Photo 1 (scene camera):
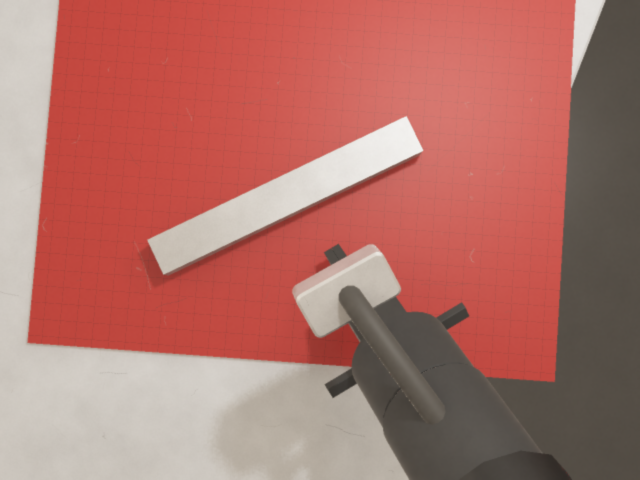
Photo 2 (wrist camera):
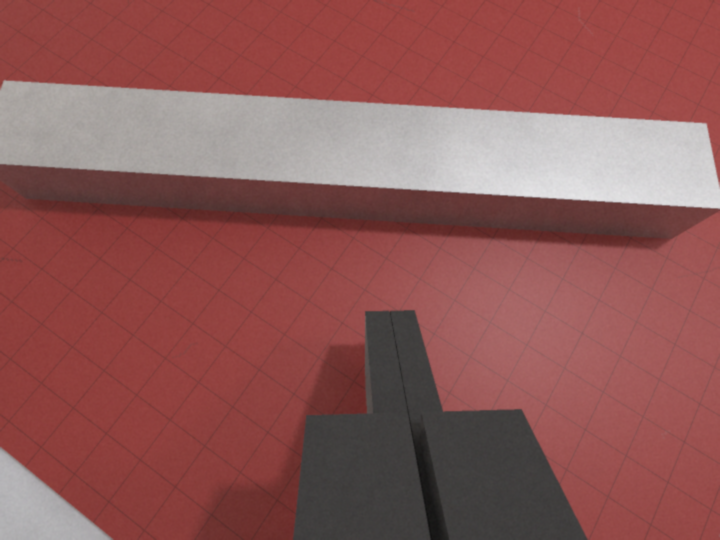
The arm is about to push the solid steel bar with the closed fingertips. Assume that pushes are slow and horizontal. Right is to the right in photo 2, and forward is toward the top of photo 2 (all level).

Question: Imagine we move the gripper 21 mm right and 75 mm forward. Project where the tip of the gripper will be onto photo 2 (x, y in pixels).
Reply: [452, 105]

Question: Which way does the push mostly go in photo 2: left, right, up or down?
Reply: up

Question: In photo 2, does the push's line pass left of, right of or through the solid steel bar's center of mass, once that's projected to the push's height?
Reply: Right of it

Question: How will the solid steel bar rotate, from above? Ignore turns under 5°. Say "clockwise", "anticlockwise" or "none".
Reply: anticlockwise
